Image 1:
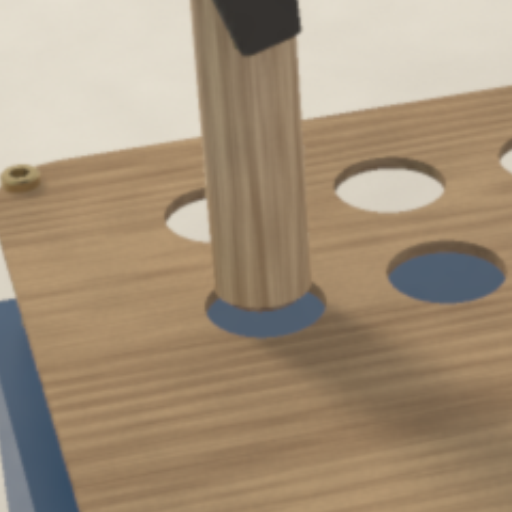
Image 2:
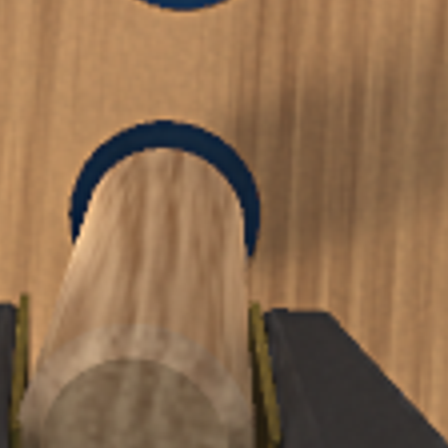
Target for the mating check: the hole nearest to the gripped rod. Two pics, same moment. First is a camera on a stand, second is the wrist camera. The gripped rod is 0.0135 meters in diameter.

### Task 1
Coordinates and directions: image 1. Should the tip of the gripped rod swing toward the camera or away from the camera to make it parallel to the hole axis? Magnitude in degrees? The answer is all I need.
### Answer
4° away
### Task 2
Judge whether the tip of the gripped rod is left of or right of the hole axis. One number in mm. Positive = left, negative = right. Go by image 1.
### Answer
0.2
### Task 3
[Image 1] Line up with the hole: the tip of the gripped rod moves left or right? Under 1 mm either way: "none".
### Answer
none
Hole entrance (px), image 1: [265, 303]
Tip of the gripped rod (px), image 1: [263, 293]
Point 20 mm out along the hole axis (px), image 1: [258, 178]
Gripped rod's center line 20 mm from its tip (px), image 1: [254, 162]
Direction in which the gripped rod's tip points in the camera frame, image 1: [0.08, 0.89, 0.46]
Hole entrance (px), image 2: [165, 217]
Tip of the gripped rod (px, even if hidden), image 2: [165, 224]
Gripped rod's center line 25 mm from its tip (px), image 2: [154, 300]
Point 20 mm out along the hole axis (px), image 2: [175, 276]
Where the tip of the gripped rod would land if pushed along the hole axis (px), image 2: [164, 219]
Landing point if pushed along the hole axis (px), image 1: [264, 303]
